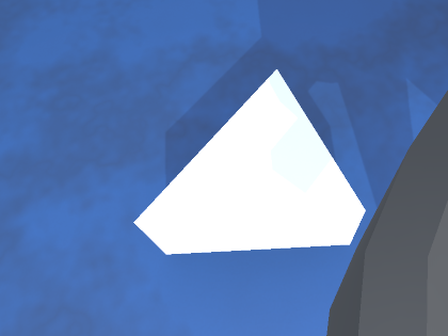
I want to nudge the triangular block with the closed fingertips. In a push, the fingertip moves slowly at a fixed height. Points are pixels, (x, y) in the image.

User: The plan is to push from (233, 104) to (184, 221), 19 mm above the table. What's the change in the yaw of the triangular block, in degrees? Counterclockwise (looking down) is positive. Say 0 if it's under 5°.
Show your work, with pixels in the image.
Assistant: In the image, it goes mostly down.
The center of mass is at (263, 184).
The push's line passes left of the center of mass.
Pushing down, left of the center of mass, turns it counterclockwise.
Answer: 14
